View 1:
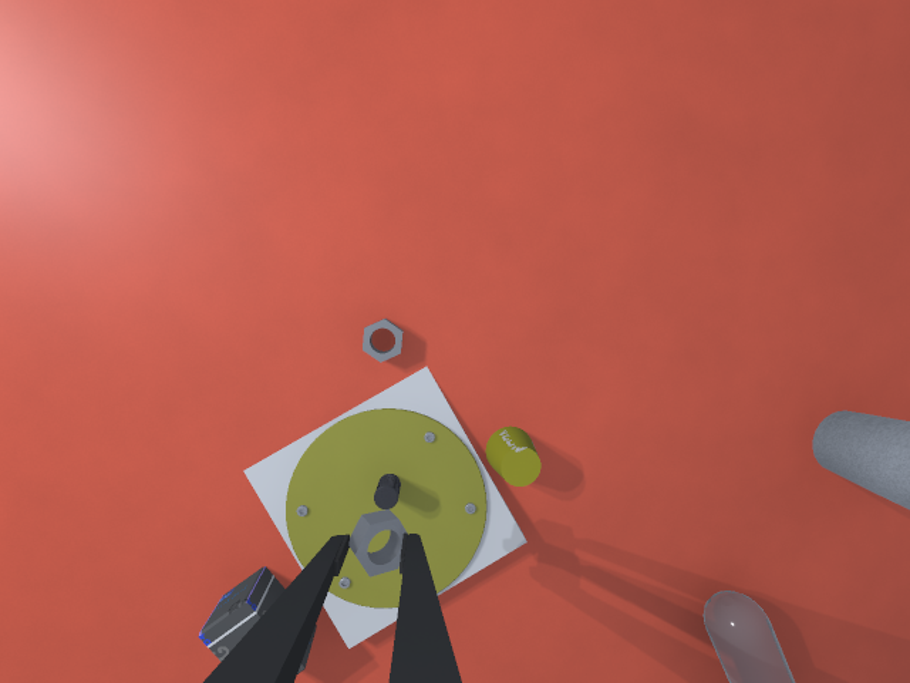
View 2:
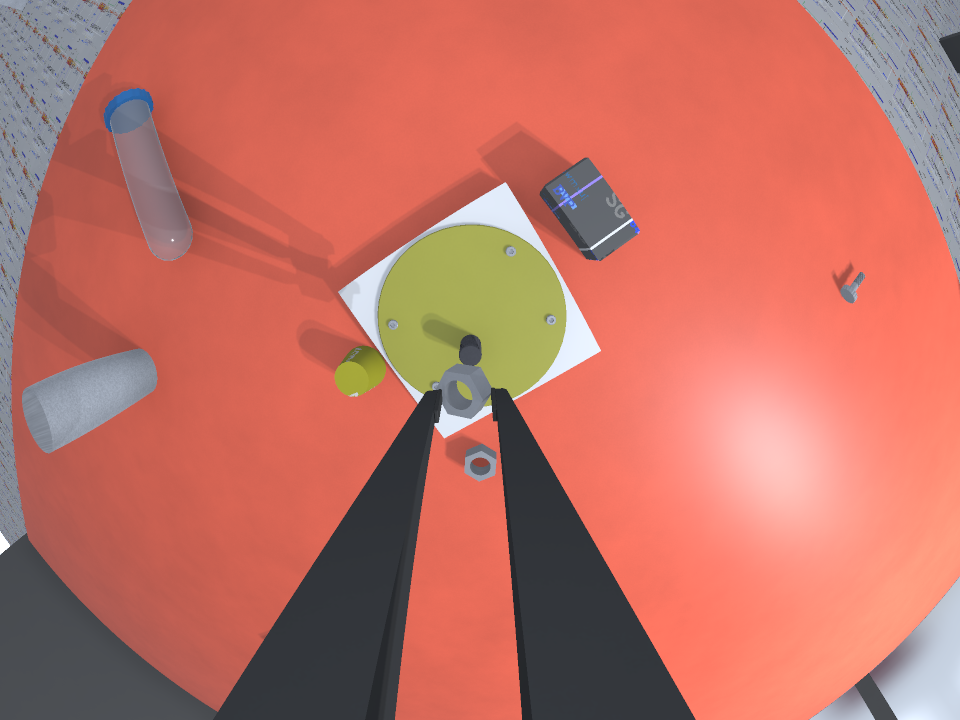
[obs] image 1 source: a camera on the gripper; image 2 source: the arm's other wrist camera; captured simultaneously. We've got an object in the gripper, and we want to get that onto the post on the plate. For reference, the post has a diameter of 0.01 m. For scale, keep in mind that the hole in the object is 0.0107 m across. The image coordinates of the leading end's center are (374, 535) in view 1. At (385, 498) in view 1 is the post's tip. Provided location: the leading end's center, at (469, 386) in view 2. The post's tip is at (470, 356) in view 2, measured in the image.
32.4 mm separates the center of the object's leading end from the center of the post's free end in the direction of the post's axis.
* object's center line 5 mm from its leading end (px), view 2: (463, 391)

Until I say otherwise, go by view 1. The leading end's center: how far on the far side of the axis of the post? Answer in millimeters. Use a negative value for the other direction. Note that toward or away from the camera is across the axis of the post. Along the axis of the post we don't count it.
0.3
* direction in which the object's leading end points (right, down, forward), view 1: [-0.50, -0.03, 0.86]
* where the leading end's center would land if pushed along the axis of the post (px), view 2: (470, 355)
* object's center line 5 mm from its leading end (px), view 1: (380, 542)
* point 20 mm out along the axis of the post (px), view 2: (469, 373)
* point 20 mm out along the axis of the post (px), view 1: (380, 519)
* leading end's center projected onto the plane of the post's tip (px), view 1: (385, 498)

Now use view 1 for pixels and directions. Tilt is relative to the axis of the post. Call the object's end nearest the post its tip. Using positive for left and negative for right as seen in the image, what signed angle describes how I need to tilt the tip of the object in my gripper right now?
-26°

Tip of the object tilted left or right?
Left
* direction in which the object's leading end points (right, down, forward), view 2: [0.45, -0.32, 0.84]
